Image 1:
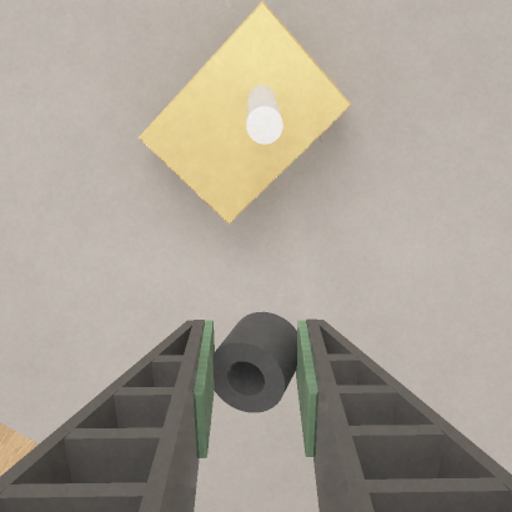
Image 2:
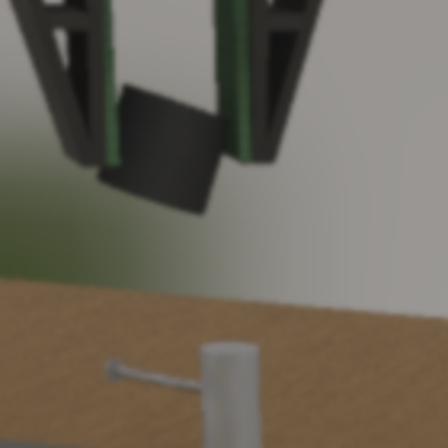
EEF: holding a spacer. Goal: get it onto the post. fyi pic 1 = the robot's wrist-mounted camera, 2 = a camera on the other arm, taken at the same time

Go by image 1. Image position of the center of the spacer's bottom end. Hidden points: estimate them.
(267,344)
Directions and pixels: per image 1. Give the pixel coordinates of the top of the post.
(264,125)
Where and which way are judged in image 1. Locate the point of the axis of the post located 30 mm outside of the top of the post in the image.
(267,154)
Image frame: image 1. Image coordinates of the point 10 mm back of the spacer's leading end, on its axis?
(252,367)
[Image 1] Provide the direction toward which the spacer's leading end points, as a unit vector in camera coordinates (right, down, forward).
[0.29, -0.44, 0.85]
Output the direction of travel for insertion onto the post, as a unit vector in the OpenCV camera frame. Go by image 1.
[-0.03, -0.45, 0.89]
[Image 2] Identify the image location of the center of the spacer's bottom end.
(150,198)
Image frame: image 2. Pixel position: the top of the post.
(229,347)
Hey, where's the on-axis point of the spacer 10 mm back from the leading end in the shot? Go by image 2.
(169,130)
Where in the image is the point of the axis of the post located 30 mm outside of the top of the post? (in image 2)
(222,110)
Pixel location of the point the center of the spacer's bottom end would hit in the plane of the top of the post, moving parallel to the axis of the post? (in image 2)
(153,288)
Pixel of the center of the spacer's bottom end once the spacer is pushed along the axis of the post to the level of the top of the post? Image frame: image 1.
(266,318)
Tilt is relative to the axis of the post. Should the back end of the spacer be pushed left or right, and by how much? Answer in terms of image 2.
Left, 18°
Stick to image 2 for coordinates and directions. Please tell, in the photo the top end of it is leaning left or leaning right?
right
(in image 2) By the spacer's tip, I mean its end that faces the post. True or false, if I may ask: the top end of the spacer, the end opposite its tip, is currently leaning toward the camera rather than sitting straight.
False
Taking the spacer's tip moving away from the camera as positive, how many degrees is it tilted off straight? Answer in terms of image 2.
-5°
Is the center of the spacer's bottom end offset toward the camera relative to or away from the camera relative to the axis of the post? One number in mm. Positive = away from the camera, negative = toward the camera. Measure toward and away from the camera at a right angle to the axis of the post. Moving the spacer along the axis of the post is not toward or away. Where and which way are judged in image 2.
42.9
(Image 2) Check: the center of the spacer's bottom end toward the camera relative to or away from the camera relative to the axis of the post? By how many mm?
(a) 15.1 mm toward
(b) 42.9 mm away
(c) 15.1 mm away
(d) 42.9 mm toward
b
